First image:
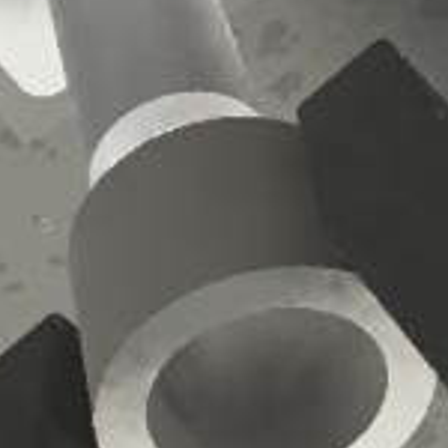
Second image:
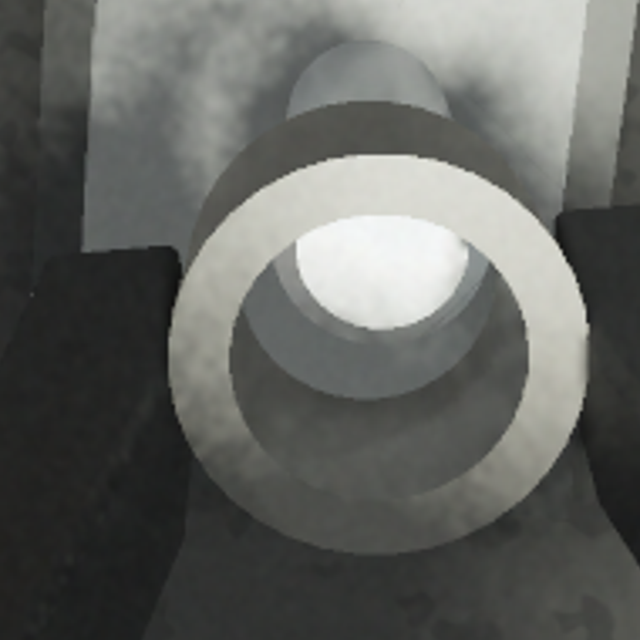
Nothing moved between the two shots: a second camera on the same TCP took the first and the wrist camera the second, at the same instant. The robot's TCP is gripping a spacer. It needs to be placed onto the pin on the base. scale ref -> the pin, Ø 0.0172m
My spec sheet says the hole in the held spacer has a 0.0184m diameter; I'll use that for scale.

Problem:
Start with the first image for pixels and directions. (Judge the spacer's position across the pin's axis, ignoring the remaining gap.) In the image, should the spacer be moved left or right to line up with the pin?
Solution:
Left
